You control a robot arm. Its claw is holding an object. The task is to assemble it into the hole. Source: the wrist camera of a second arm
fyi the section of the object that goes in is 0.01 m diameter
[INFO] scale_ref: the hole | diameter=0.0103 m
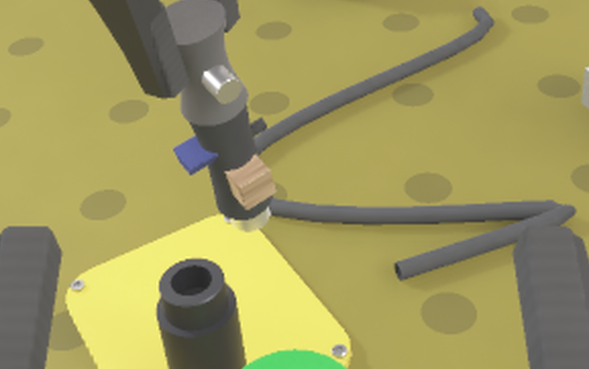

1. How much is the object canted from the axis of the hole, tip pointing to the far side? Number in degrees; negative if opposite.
8

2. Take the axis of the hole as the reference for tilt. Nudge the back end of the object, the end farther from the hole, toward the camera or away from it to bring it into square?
Away from it

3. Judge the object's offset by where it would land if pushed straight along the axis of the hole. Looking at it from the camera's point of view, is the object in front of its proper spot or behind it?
behind

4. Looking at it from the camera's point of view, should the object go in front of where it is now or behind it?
front

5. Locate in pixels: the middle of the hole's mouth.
[191, 280]

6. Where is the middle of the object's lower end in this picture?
[250, 217]

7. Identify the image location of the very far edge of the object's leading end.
[247, 203]

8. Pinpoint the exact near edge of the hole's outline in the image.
[193, 295]

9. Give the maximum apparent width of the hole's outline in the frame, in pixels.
42 px

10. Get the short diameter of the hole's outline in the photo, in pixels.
29 px

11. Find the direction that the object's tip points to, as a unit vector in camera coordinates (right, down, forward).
[0.17, 0.73, 0.67]

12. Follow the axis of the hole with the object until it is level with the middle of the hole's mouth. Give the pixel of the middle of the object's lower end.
[253, 238]

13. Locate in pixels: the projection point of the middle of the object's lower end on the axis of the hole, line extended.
[187, 258]

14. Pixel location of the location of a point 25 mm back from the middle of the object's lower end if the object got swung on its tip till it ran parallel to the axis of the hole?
[239, 138]
